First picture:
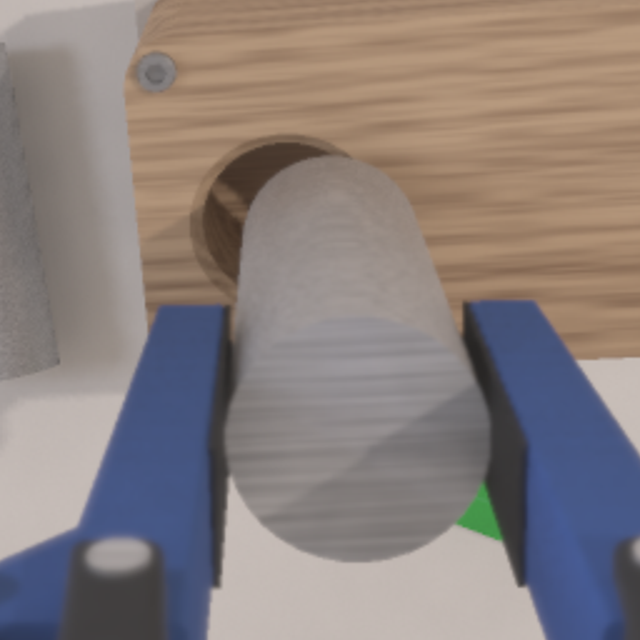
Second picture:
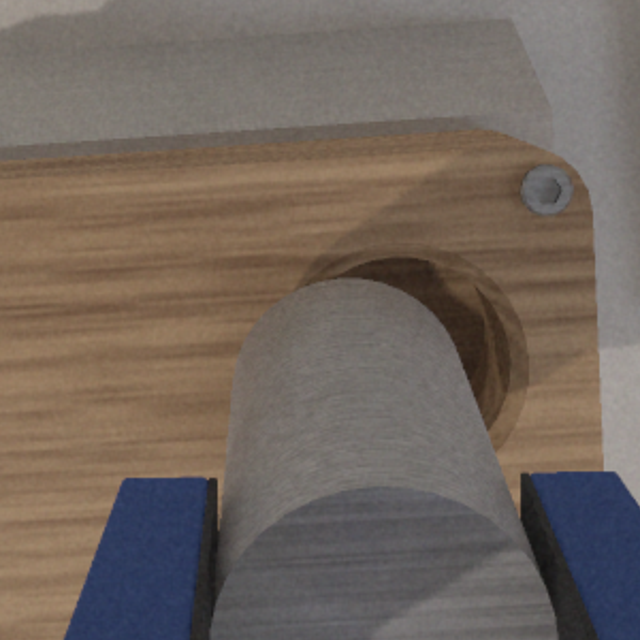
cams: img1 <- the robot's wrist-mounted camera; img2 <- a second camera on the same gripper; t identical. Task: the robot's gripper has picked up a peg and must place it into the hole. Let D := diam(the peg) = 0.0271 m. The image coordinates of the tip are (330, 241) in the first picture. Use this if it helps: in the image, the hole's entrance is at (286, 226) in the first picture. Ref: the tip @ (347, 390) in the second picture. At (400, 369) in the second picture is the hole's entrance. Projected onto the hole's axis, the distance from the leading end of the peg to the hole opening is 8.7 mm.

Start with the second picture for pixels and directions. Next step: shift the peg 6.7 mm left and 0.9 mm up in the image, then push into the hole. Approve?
Not yet. That move goes the wrong way. Tilt the peg's rear end 5° up in the image, pivoting on its tip. Move the peg 6.7 mm right and 0.9 mm up in the image. Then guide it straight in.
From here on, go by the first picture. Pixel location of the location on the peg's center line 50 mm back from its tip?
(346, 361)
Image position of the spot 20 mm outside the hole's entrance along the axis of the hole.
(287, 275)
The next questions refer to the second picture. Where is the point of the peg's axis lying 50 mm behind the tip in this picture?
(368, 547)
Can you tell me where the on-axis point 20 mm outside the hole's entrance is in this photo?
(412, 402)
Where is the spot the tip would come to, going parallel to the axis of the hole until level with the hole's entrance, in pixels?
(345, 377)
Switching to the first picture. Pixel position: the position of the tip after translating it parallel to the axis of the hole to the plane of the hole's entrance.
(328, 221)
